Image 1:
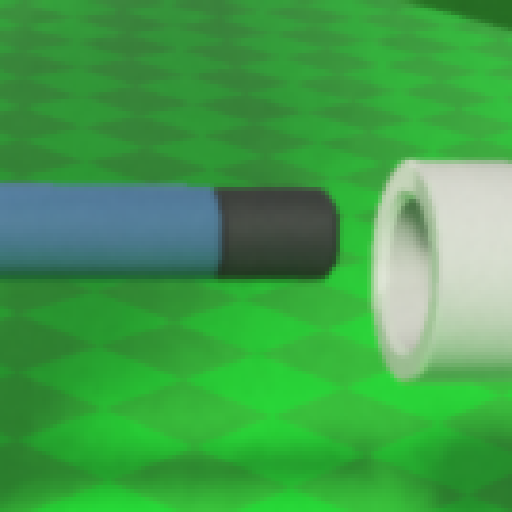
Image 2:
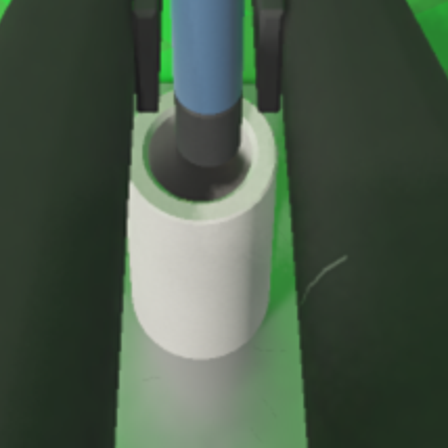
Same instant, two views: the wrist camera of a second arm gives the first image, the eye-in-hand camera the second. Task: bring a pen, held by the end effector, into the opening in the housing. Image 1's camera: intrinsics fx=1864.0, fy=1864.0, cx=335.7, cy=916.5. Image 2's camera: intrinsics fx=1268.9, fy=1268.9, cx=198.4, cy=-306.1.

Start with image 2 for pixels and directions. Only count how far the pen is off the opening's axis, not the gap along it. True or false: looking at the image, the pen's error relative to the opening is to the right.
True
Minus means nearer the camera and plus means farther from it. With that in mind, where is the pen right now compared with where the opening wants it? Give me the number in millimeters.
-3.9 mm
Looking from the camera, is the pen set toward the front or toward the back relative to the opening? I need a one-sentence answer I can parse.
It is set toward the front.
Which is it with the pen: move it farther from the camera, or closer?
Move it farther from the camera, 3.9 mm.
